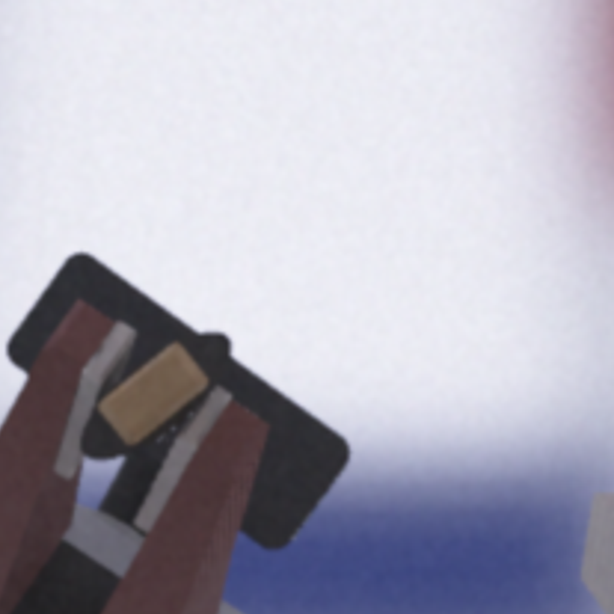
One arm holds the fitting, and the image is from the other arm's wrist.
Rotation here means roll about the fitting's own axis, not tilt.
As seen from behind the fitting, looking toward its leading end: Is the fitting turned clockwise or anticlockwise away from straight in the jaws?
Anticlockwise
